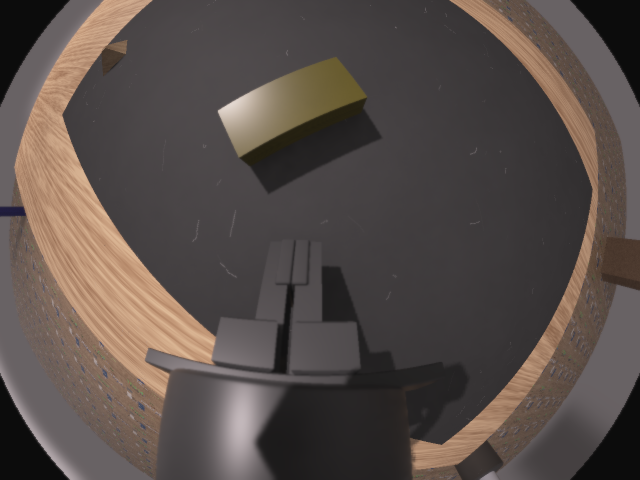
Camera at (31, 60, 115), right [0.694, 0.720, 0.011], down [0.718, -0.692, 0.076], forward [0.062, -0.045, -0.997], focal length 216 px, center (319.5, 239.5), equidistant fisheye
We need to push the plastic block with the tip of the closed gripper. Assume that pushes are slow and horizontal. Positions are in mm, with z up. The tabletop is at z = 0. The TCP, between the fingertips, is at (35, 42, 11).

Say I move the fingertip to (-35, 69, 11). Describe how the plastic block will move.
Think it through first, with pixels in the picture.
The push goes from (296, 254) to (244, 124).
In the picture, it goes mostly up.
The center of mass is at (291, 107).
The push's line passes left of the center of mass.
Pushing up, left of the center of mass, turns it clockwise.
Answer: It slides, and turns clockwise by about 35° (seen from above).

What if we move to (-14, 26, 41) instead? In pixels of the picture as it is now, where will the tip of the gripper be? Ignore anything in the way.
(179, 203)

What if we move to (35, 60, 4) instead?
(323, 227)

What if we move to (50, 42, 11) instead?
(319, 276)

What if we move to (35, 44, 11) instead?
(299, 251)

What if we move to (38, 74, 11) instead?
(349, 213)

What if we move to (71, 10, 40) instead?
(299, 374)
